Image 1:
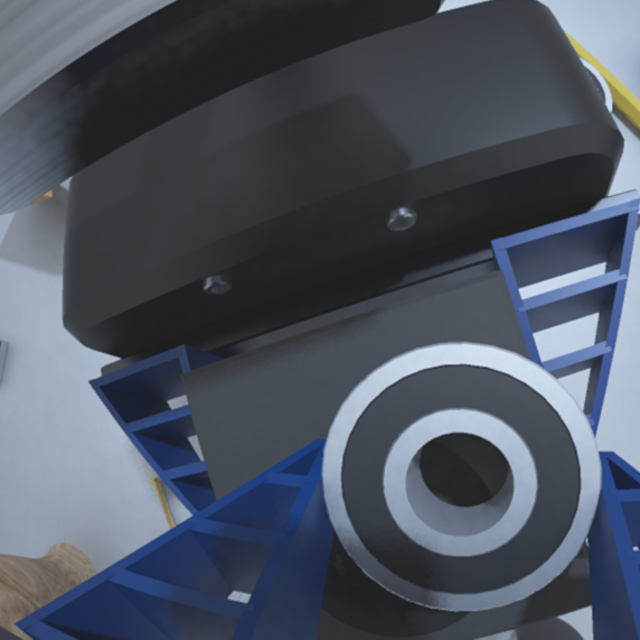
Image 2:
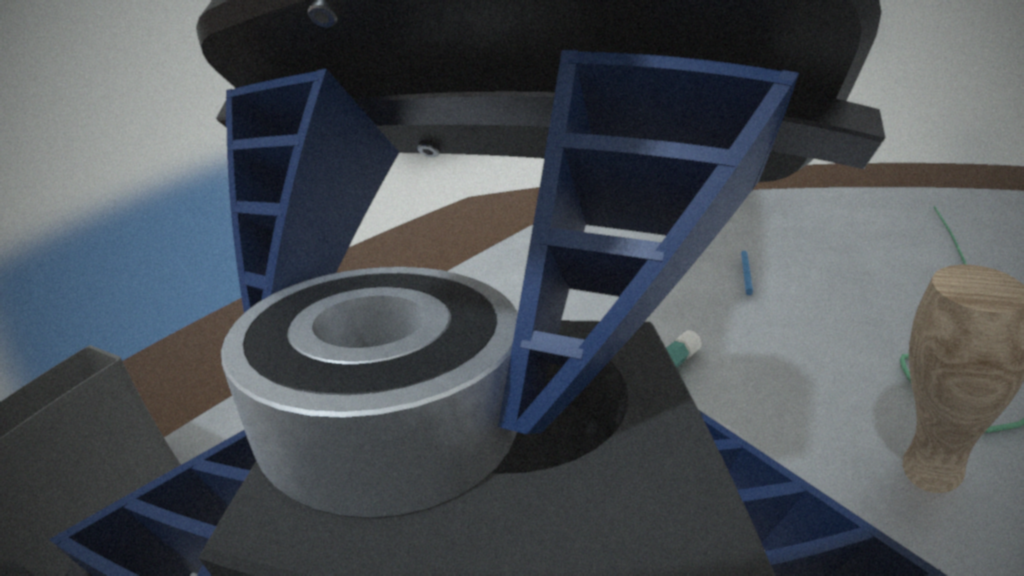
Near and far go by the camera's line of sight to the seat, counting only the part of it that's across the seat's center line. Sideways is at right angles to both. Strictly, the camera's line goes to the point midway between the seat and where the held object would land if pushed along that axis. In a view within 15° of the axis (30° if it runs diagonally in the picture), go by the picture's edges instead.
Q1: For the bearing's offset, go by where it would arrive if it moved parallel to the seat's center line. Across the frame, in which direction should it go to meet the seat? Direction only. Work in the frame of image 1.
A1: left

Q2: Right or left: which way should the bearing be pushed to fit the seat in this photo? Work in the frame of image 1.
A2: It should be pushed to the left.

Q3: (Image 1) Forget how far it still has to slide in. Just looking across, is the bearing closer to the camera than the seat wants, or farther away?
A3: closer

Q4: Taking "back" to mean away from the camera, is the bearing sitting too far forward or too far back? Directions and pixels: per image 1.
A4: too far forward

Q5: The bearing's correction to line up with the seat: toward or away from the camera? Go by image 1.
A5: Away
